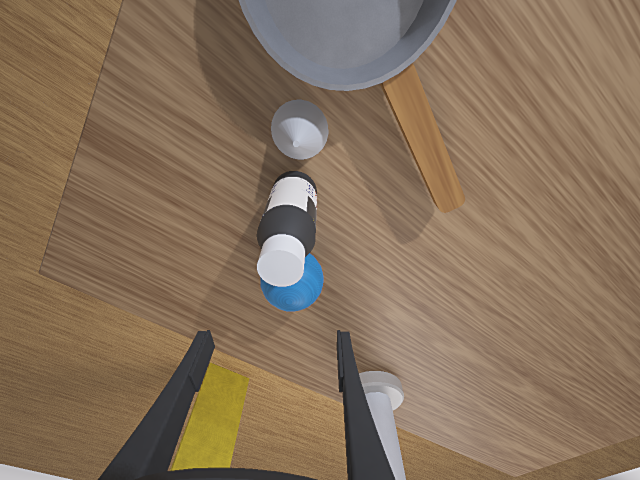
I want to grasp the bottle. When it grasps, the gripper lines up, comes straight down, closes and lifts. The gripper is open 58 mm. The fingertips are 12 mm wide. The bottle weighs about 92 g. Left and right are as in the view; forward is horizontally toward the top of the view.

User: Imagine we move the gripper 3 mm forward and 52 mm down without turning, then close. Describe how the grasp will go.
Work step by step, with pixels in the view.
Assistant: Open fingertips: (239, 265) and (333, 265)
Their height above the table: 110 mm
Way in: clear.
The fingers overlap it by 4 mm from their tips.
Width at the pads: 27 mm
Once gripped, the pads press on it head-on.
Weight: about 92 g
Center of mass: (289, 218), 1 mm horizontally from the middle of where it's gripped
The pads can hold that.
Answer: It's held firmly, and lifts cleanly.
